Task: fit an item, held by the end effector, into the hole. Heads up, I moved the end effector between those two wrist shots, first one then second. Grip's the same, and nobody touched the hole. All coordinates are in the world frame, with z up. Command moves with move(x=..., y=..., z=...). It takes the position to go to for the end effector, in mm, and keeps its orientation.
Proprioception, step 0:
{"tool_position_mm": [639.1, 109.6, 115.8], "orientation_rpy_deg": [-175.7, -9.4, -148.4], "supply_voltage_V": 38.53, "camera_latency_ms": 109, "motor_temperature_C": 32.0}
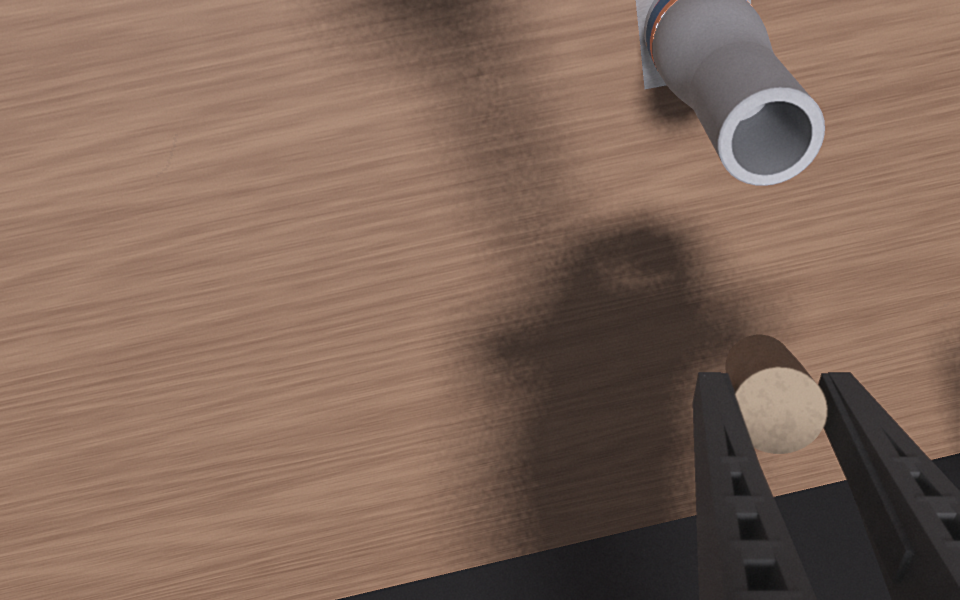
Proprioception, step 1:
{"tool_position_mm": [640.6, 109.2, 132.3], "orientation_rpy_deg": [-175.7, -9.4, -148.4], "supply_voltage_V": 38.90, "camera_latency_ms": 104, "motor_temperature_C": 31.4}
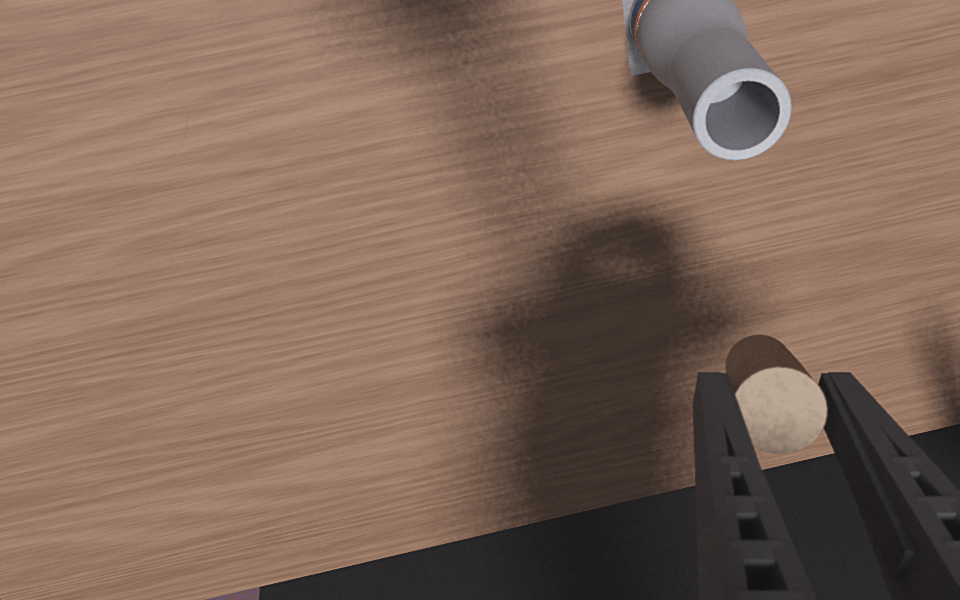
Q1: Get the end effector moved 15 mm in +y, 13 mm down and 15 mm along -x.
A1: move(x=625.6, y=124.2, z=119.3)

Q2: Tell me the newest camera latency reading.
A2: 104 ms

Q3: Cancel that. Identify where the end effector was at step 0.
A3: [639.1, 109.6, 115.8]
